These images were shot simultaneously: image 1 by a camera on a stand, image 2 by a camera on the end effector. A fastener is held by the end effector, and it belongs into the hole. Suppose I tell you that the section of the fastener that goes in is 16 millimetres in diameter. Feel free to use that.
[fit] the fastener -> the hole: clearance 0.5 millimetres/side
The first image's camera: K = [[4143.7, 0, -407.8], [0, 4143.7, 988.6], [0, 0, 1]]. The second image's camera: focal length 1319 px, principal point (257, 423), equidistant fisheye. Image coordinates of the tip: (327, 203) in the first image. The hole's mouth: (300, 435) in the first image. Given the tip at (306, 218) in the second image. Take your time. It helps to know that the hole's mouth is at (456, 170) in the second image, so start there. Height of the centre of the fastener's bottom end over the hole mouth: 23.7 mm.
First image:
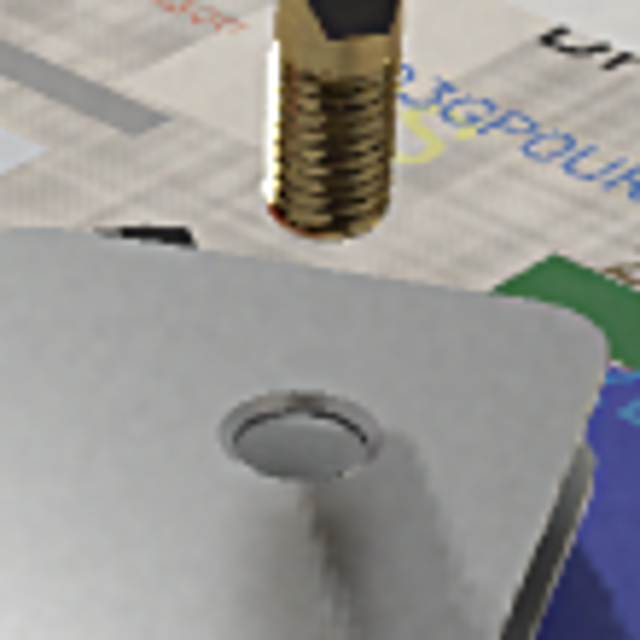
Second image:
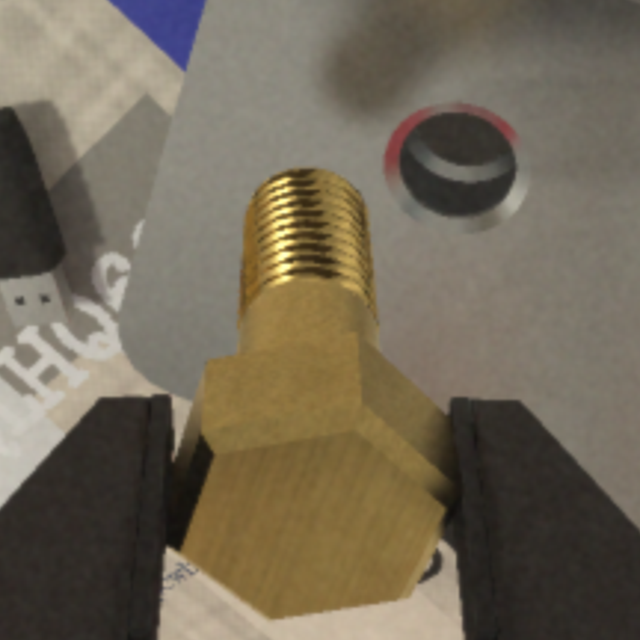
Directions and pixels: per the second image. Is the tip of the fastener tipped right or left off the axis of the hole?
Left

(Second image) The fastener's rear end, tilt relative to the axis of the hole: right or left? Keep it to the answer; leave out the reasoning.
Right

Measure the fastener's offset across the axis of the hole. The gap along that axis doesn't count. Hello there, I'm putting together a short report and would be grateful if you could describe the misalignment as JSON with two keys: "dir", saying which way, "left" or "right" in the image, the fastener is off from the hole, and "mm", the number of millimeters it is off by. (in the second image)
{"dir": "left", "mm": 17.4}

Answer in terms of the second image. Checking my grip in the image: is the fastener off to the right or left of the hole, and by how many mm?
Left, 17.4 mm
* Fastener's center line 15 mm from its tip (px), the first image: (333, 110)
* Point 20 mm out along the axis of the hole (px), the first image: (309, 299)
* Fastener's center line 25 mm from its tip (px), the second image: (308, 330)
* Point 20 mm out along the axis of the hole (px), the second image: (442, 237)
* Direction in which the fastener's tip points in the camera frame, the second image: [0.02, -0.62, 0.78]
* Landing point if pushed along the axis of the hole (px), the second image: (337, 140)
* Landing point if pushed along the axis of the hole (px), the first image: (317, 363)
